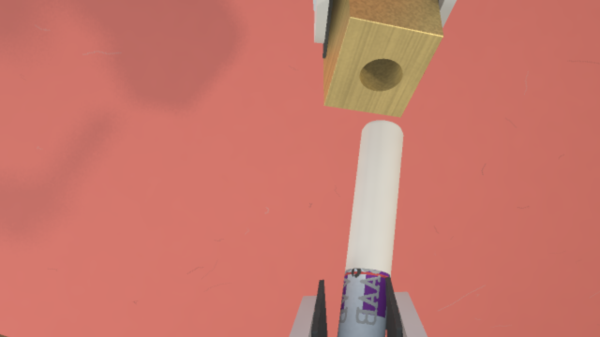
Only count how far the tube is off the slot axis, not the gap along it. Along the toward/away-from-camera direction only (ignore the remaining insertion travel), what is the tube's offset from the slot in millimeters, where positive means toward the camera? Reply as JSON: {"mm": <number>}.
{"mm": 5.2}
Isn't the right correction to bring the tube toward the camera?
No
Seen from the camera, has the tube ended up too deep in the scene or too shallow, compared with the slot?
Too shallow
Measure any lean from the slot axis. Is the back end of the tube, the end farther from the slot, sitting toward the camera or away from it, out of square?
Away from it
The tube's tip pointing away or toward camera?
toward
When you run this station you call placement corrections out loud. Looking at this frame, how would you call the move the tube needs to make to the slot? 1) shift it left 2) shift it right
2
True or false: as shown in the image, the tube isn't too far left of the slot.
False
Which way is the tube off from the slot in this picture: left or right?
left
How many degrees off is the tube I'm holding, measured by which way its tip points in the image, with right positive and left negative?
9°
